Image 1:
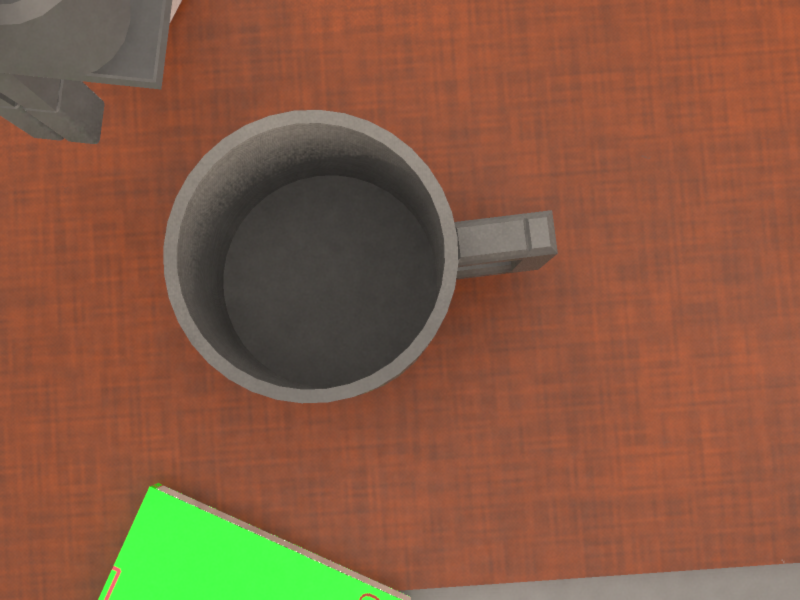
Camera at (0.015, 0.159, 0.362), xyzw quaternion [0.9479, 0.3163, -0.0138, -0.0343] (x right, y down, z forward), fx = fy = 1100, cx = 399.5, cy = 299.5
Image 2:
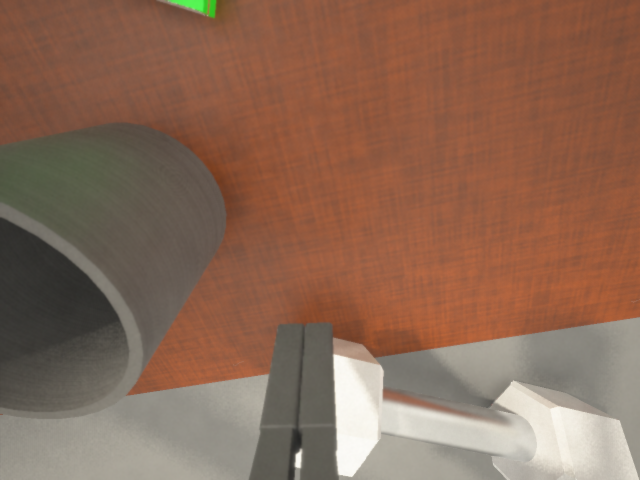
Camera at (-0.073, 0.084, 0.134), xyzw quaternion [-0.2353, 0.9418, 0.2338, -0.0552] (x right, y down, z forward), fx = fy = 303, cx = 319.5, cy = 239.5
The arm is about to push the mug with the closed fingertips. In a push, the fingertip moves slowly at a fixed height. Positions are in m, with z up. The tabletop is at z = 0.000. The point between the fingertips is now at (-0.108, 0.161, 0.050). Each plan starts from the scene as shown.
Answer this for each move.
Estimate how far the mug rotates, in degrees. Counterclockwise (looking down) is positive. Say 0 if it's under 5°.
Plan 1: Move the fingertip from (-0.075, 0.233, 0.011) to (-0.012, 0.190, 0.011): -15
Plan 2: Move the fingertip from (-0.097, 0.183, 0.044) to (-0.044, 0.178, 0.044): 0
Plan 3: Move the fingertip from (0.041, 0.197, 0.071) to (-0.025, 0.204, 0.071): 33
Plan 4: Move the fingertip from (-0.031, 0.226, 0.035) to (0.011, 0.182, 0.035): -36
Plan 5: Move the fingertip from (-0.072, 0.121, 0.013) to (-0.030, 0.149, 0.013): 10
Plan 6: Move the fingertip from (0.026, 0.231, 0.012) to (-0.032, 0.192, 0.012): 26
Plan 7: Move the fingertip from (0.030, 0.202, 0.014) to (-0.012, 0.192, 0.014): 20
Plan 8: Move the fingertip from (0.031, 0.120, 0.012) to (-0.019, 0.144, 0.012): -19
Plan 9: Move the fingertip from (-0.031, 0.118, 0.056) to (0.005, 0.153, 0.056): 35
